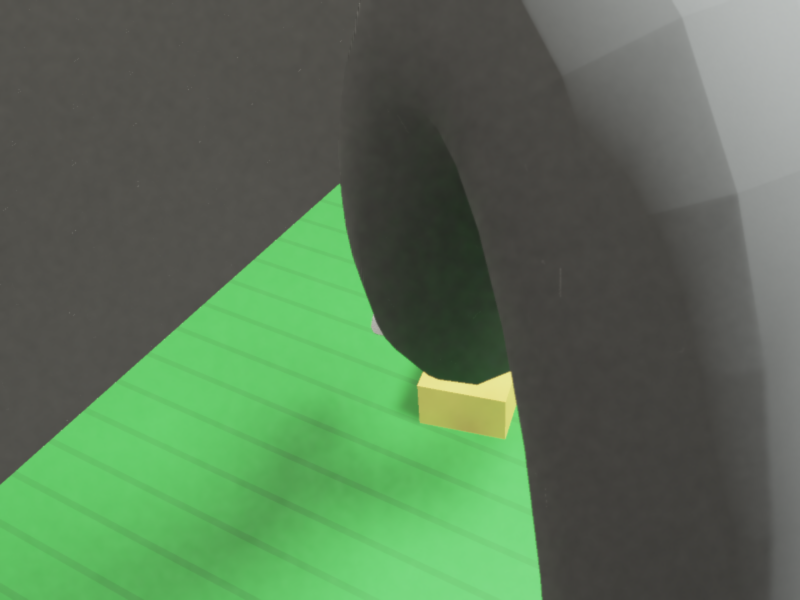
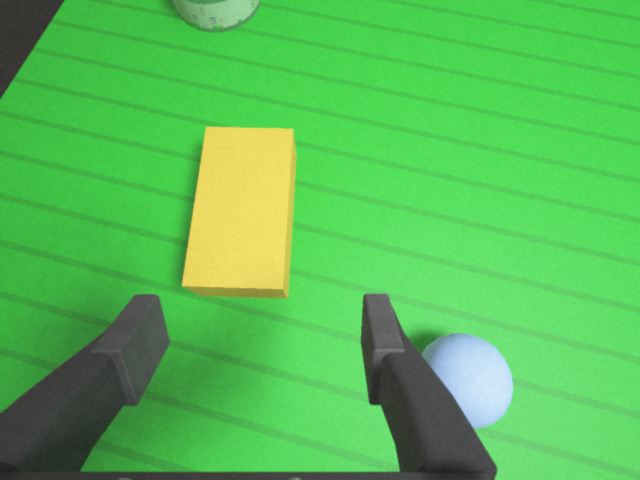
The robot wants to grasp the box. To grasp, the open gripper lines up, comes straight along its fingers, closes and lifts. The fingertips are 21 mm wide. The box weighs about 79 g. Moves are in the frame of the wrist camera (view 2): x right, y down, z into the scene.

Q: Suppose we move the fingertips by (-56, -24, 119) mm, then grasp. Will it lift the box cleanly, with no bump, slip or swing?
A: No.

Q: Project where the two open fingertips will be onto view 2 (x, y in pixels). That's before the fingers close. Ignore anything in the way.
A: (157, 248) and (263, 248)

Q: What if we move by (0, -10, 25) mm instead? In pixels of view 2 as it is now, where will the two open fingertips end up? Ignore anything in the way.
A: (189, 286) and (355, 285)

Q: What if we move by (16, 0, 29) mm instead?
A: (227, 305) and (389, 305)

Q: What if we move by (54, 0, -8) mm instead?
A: (306, 324) and (515, 323)

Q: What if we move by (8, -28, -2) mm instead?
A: (184, 246) and (383, 245)
